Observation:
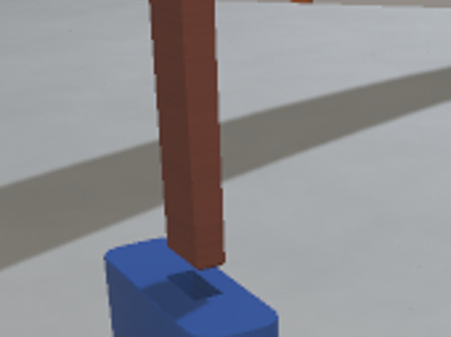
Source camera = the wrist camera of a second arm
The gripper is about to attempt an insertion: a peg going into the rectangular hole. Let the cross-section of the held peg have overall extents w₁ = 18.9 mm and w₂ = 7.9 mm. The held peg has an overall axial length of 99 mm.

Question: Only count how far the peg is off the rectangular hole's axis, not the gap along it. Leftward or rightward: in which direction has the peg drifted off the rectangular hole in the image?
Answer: Rightward
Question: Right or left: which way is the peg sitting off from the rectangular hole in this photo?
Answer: right
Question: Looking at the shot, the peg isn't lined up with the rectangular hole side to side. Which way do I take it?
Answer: Left
